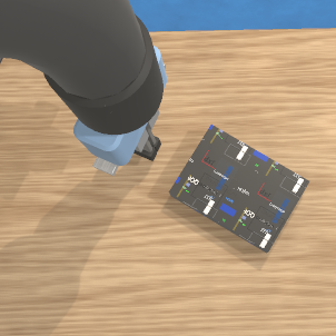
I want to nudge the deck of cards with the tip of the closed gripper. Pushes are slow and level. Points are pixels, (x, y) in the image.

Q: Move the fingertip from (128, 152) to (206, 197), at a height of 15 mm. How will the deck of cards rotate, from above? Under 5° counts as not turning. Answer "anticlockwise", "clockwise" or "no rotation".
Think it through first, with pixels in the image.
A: In the image, it goes mostly right.
The center of mass is at (239, 189).
The push's line passes below the center of mass.
Pushing right, below the center of mass, turns it counterclockwise.
Answer: anticlockwise
